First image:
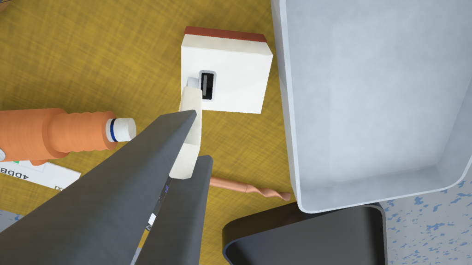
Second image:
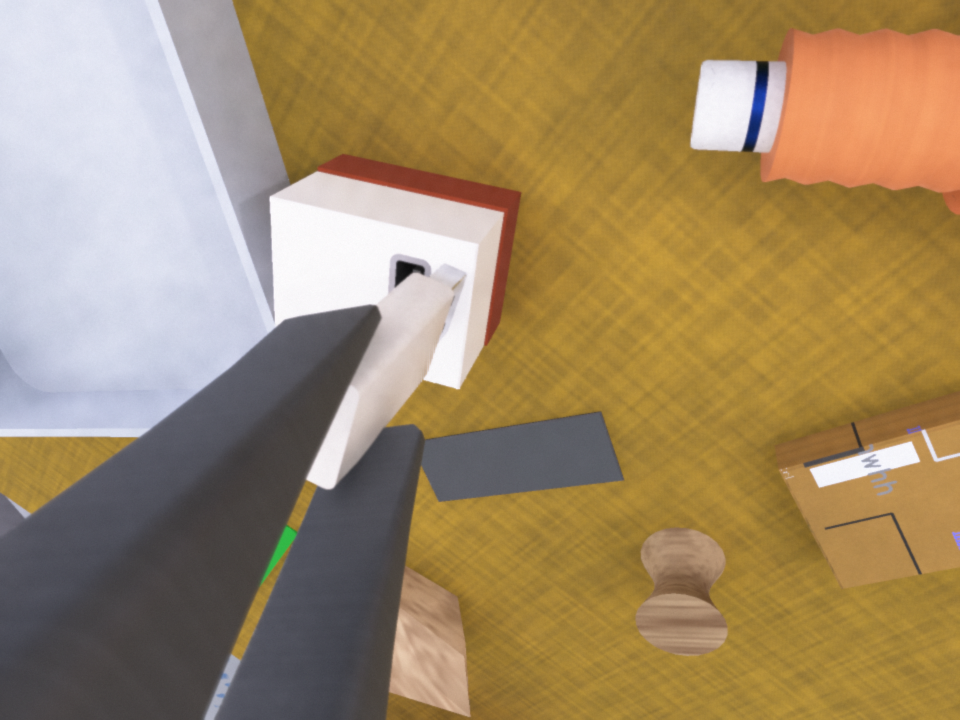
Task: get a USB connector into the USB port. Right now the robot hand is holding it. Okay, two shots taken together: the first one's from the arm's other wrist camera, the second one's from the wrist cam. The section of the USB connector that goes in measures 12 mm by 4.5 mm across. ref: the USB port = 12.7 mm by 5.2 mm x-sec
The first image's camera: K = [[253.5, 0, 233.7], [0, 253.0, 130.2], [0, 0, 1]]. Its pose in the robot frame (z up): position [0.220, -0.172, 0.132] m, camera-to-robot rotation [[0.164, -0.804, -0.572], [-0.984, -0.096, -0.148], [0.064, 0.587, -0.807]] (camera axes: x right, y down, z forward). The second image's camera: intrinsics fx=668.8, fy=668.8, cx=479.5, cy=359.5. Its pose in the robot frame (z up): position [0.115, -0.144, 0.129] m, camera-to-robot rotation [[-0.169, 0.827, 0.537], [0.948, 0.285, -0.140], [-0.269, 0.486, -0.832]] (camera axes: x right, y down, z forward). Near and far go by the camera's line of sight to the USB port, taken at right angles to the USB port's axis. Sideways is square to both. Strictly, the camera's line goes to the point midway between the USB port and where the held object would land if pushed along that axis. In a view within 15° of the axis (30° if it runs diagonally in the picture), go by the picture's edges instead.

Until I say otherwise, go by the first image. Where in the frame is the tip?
(190, 89)

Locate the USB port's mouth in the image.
(206, 86)

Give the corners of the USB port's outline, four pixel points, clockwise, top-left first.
(201, 72), (213, 73), (211, 99), (200, 98)

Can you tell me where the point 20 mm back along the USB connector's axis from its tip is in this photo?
(188, 116)

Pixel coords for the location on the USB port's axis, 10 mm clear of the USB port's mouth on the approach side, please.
(206, 97)

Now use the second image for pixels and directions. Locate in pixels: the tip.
(445, 298)

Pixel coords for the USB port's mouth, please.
(408, 296)

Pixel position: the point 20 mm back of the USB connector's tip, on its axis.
(399, 346)

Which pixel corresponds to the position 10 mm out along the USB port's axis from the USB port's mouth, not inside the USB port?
(385, 321)

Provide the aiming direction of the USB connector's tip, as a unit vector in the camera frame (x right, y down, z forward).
[0.29, -0.43, 0.86]

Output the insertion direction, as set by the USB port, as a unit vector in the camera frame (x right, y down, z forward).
[0.27, -0.49, 0.83]

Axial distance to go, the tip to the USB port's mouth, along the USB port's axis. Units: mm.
0 mm

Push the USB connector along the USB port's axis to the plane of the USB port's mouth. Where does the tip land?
(446, 296)

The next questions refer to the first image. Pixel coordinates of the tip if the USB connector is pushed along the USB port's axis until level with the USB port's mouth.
(190, 88)

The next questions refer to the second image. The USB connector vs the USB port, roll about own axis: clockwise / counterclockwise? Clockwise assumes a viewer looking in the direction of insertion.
Clockwise

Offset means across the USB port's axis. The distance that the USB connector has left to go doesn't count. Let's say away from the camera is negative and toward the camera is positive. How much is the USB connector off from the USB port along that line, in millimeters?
+5 mm

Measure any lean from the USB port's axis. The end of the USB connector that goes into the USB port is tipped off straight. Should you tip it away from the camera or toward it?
toward

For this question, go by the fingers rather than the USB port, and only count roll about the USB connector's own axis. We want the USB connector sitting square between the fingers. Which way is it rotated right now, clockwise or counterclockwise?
Right now it's rotated clockwise, by 30°.

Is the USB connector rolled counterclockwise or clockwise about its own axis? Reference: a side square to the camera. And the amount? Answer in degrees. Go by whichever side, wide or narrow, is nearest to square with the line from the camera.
22 deg counterclockwise

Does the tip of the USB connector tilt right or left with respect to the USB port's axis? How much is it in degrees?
3 deg right

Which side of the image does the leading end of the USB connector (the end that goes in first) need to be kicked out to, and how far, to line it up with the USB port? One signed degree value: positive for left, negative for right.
3°

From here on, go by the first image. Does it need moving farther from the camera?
No.
